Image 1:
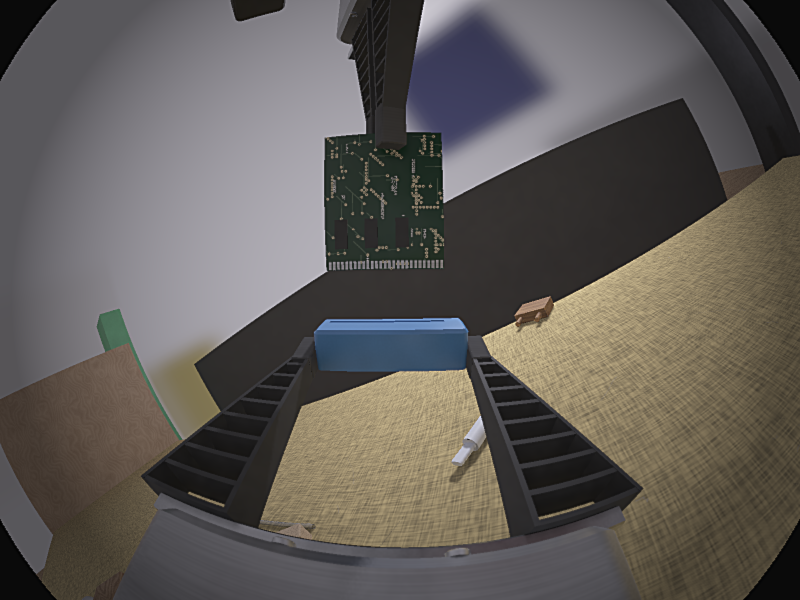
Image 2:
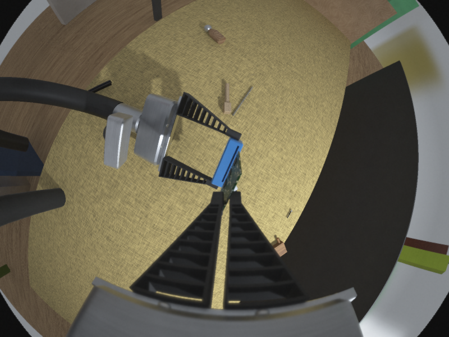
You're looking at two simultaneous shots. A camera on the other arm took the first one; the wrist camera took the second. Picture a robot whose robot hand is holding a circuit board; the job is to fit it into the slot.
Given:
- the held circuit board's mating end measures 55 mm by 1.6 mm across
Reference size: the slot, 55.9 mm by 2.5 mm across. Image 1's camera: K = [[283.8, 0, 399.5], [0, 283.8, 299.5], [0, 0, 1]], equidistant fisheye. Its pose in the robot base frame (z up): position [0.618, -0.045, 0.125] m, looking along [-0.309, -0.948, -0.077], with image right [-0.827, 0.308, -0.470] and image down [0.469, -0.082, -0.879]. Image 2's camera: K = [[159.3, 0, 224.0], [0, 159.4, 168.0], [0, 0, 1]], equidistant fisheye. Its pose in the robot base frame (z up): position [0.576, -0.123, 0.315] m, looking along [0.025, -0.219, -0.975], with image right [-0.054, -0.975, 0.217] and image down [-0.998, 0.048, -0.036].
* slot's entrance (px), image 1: (386, 321)
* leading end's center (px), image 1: (384, 269)
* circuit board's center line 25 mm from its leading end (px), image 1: (383, 215)
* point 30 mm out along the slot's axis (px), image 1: (384, 259)
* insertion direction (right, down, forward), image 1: [0.02, 0.98, 0.22]
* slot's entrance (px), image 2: (230, 164)
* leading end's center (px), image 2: (229, 171)
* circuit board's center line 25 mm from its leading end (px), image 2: (228, 180)
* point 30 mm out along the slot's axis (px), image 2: (229, 173)
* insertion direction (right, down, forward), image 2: [0.06, -0.36, 0.93]
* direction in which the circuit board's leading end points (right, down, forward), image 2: [0.06, -0.36, 0.93]
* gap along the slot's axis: 25.2 mm
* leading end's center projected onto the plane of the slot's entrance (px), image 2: (230, 164)
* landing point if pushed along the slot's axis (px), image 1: (385, 321)

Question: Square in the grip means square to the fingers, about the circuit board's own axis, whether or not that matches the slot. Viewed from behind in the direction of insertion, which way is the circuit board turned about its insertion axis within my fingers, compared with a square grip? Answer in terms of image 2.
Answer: Clockwise

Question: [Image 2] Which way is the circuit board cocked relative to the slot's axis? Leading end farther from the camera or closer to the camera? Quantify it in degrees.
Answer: 0.1 degrees closer
